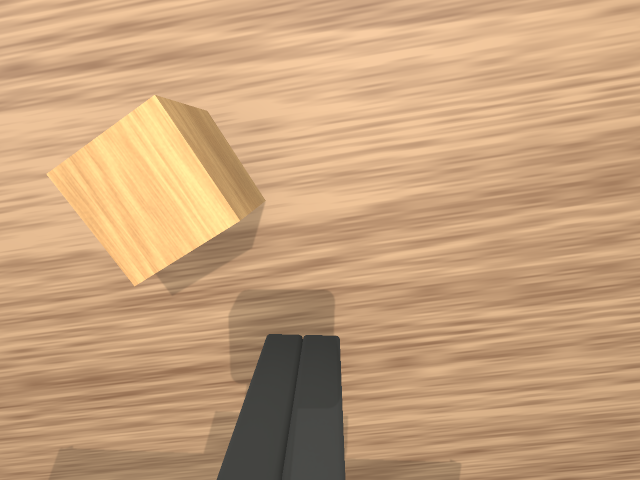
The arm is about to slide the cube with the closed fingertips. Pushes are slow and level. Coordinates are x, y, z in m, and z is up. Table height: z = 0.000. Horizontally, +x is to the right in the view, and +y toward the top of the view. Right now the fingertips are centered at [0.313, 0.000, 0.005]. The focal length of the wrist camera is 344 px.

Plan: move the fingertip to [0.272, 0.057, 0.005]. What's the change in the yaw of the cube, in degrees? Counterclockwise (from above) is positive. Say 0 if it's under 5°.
-32

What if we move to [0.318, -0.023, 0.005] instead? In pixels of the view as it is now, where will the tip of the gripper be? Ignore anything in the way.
[315, 397]
